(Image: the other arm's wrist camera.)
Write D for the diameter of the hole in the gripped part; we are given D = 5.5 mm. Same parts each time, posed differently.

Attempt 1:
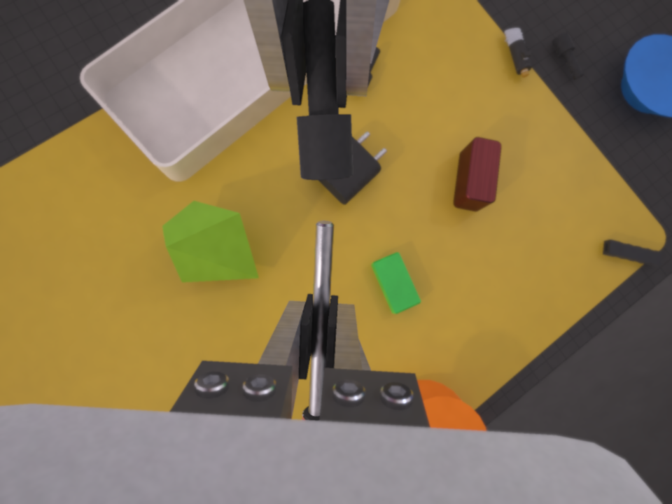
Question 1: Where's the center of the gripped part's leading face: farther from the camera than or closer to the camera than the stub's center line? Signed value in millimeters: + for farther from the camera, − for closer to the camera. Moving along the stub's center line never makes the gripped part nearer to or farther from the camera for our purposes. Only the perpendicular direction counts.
-1
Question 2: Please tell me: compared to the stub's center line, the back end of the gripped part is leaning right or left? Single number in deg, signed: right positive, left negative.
-6
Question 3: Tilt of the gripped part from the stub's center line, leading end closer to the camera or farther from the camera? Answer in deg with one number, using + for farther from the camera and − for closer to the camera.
-1
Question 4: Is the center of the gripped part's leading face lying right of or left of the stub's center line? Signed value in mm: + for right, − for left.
0
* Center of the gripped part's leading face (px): (327, 176)
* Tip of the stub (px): (325, 222)

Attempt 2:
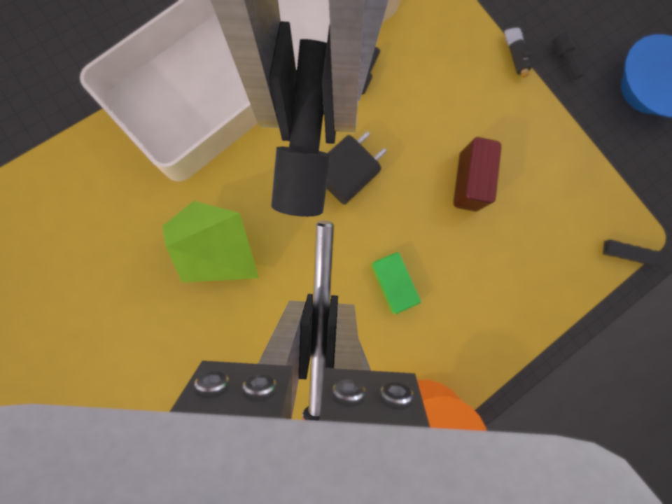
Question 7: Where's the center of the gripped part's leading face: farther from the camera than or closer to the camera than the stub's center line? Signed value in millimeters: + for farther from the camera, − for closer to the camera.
-3
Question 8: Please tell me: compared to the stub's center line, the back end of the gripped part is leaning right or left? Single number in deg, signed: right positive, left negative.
5
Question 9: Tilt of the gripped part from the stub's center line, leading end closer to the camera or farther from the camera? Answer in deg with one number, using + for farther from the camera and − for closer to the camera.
2
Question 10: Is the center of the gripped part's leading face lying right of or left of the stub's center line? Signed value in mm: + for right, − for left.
-8
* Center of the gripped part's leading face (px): (297, 209)
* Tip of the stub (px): (325, 222)

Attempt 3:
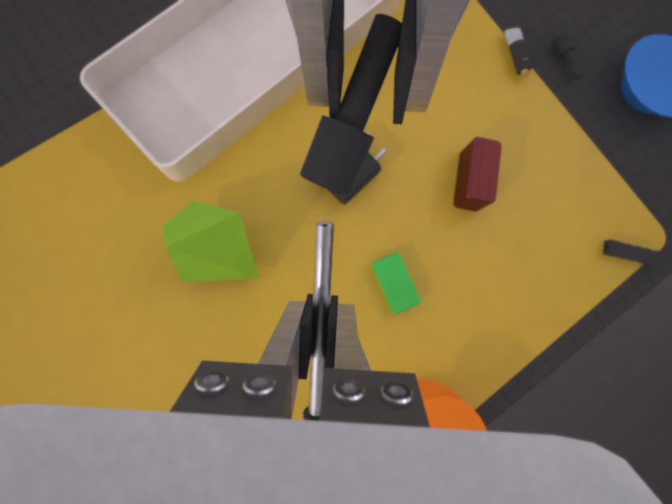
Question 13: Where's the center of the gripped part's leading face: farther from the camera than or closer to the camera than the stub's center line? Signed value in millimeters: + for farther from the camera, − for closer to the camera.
-6
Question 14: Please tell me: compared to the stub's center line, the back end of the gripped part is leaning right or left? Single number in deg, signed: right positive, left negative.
19
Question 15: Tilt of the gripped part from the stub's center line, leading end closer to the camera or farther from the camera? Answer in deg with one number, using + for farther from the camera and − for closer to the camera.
-3
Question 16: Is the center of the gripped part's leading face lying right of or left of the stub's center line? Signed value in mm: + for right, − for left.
-1
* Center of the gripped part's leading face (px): (324, 185)
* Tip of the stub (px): (325, 222)

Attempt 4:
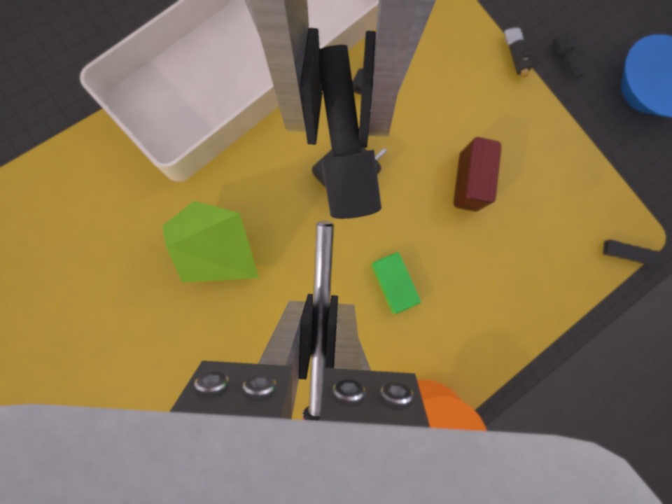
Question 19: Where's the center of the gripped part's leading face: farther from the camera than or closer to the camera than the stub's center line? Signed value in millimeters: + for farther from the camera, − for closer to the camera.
-3
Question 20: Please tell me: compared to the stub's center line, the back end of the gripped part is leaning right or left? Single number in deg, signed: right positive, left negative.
-12
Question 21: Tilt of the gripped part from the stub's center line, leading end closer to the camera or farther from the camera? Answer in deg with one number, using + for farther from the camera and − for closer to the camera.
-1
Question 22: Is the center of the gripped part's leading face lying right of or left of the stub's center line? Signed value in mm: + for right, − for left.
8
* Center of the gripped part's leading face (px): (356, 212)
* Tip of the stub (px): (325, 222)

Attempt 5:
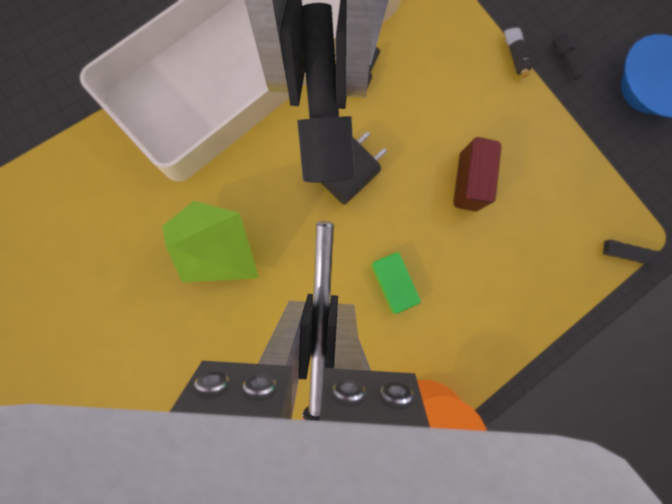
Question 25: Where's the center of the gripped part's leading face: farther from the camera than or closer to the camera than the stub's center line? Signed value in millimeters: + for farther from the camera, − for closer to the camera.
-1
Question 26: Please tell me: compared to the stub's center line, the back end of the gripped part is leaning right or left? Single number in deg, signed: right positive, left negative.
-7
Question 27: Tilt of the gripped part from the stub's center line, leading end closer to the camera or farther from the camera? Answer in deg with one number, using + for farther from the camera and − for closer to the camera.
-1
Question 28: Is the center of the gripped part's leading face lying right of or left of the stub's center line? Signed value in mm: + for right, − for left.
0
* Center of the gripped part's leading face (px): (329, 179)
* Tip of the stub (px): (325, 222)

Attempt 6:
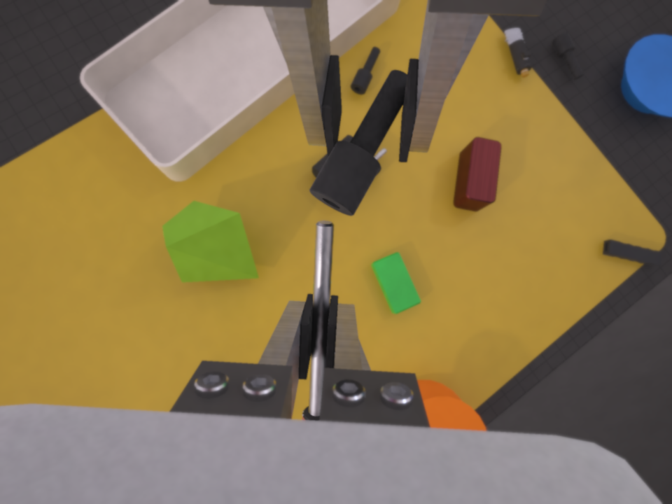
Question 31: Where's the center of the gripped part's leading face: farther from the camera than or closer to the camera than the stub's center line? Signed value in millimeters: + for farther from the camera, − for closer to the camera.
0
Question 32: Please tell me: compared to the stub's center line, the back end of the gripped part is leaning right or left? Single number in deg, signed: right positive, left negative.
27
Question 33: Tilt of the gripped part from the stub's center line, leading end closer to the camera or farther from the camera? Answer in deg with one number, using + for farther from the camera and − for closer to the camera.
-21
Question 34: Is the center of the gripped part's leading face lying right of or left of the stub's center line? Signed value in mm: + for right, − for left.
1
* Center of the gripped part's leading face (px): (331, 203)
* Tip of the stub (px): (325, 222)

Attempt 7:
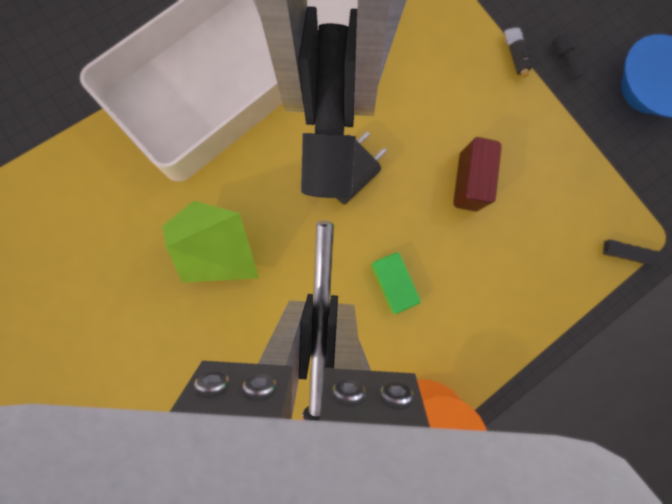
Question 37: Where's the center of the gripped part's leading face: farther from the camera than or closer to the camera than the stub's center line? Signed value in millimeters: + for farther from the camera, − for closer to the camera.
0
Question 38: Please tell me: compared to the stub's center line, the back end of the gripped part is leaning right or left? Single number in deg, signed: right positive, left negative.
0
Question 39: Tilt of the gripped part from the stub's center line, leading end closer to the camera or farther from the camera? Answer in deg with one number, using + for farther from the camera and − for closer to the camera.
0
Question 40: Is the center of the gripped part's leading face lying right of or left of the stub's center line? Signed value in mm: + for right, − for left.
0
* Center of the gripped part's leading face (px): (326, 193)
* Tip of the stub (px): (325, 222)

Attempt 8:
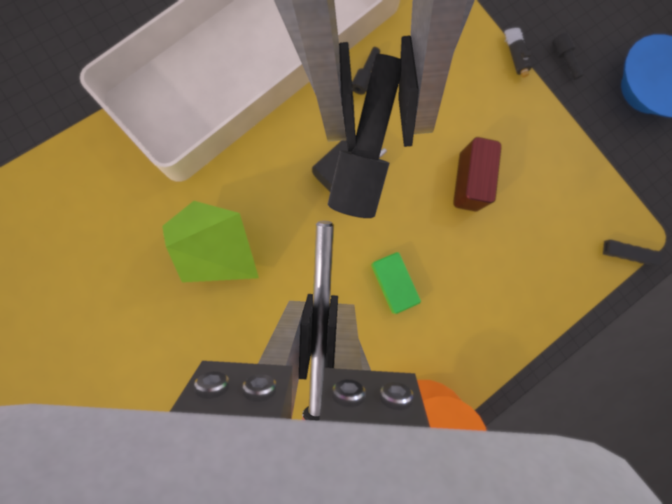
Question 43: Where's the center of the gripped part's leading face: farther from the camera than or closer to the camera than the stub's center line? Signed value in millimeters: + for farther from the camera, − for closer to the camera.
3
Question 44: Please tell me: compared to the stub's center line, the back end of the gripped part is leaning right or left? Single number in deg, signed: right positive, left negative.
10
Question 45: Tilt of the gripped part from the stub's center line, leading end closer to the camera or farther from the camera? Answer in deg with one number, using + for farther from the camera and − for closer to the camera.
1
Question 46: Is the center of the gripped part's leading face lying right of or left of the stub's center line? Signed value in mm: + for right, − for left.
7
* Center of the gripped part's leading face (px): (351, 210)
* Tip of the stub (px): (325, 222)
